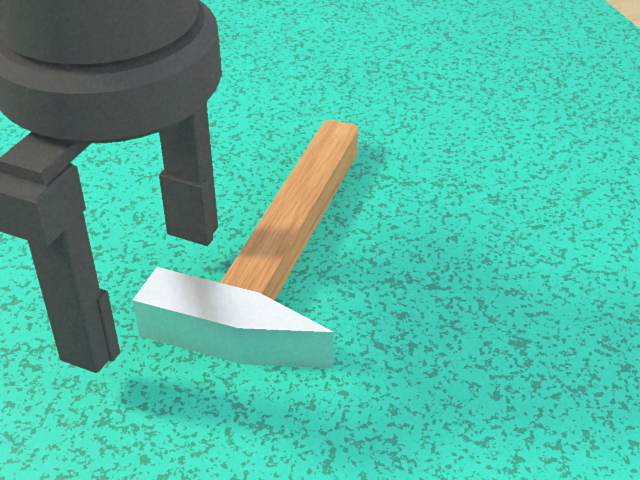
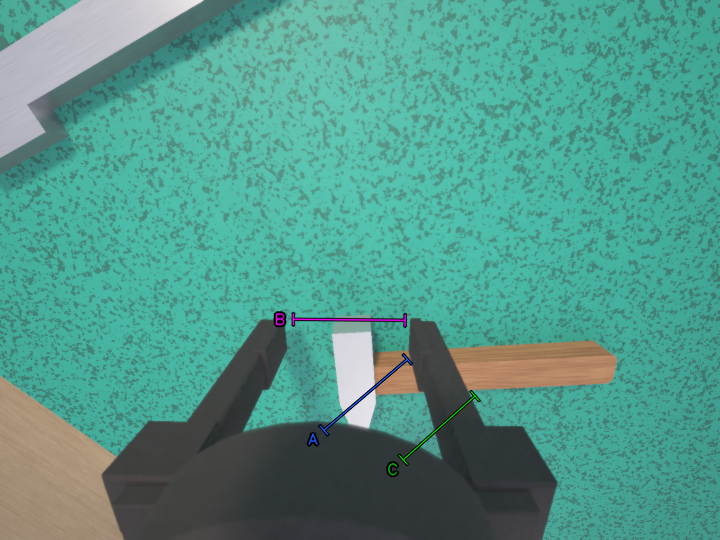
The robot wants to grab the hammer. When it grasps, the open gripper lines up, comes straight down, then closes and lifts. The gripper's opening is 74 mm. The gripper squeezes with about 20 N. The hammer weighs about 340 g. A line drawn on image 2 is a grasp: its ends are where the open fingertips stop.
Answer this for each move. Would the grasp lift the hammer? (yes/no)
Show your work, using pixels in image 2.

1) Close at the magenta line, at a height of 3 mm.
Open fingertips: (293, 319) and (405, 320)
Way in: clear.
The fingers overlap it by 20 mm from their tips.
Width at the pads: 24 mm
Once gripped, the pads press on it head-on.
Weight: about 340 g
Center of mass: (369, 372), 34 mm horizontally from the middle of where it's gripped
The pads can hold that.
Answer: yes
